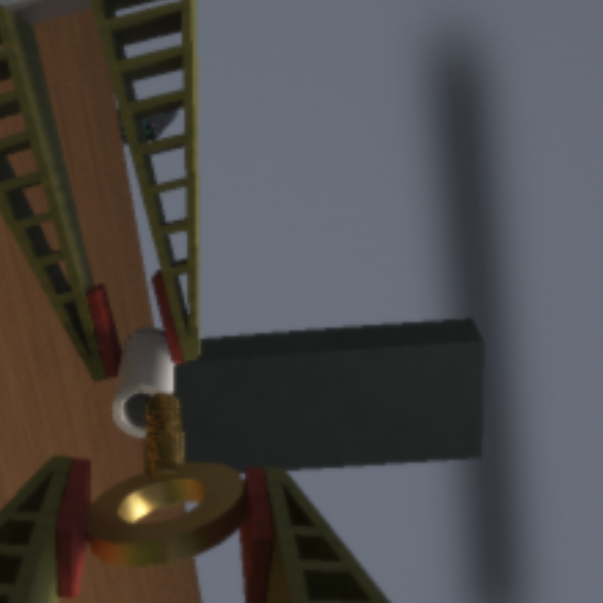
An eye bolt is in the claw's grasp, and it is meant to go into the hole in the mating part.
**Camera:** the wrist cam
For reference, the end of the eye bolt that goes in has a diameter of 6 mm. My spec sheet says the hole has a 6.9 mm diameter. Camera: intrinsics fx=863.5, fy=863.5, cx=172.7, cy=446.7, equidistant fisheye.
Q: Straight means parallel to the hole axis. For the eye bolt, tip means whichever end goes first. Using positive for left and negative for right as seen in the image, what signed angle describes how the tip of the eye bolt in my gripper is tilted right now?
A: 2°

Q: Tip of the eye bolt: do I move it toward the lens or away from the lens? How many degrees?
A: Toward the lens, 8°

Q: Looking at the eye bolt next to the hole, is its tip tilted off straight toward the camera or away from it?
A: Its tip is tilted off away from the camera.

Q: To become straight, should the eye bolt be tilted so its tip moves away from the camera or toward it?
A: It should be tilted so its tip moves toward the camera.

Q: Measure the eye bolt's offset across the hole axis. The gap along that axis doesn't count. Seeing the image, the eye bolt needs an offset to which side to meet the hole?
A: The left

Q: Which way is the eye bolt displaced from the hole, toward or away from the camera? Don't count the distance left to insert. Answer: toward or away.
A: toward

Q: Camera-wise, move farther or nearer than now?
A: Farther
